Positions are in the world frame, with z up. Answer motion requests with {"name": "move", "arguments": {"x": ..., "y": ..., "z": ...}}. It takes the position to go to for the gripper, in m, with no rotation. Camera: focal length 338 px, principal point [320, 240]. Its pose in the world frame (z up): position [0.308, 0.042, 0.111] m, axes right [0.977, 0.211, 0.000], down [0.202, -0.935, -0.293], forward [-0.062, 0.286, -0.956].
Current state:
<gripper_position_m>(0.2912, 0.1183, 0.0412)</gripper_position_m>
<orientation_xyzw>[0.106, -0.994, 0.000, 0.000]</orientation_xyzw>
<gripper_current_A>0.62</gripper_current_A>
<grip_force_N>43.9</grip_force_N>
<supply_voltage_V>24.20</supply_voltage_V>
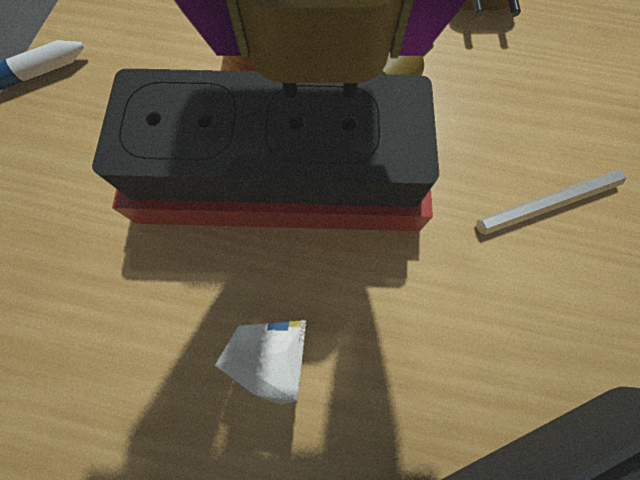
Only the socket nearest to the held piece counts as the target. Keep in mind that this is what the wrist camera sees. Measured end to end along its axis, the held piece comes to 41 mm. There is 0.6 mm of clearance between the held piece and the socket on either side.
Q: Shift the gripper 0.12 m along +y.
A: {"name": "move", "arguments": {"x": 0.2912, "y": 0.2383, "z": 0.0412}}

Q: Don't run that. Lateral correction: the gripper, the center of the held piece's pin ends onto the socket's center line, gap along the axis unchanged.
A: {"name": "move", "arguments": {"x": 0.2923, "y": 0.1181, "z": 0.0412}}

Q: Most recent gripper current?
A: 0.62 A
